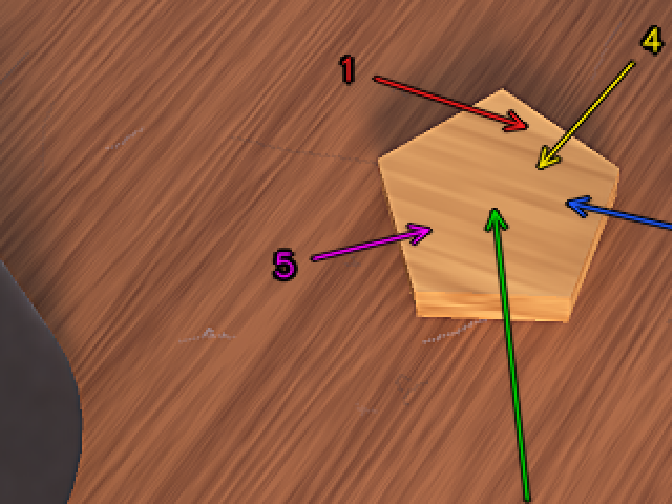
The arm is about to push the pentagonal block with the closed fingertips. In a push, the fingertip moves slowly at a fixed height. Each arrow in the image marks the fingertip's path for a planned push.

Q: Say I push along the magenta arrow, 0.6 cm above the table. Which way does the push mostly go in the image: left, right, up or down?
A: right

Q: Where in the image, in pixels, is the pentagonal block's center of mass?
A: (497, 212)

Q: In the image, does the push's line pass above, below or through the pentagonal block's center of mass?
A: Through it

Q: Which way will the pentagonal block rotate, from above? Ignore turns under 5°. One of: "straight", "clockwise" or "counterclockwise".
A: straight
